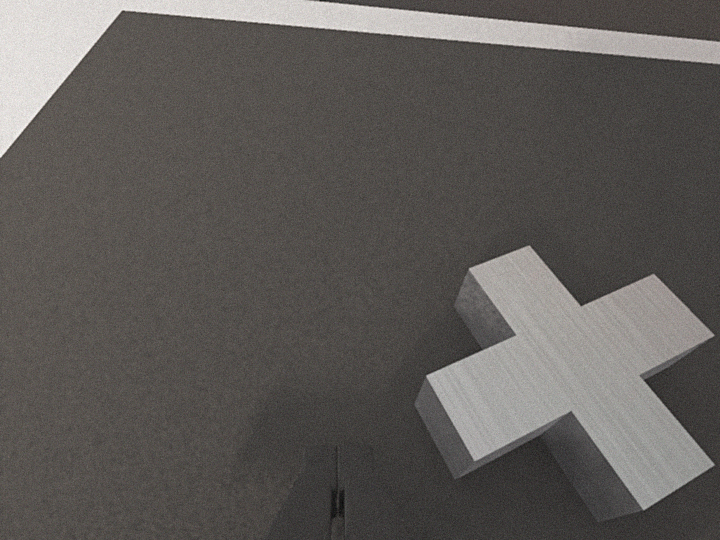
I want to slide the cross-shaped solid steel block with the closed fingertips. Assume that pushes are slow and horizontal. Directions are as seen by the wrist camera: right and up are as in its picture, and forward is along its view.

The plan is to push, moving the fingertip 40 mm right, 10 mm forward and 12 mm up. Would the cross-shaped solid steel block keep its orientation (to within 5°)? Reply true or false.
true
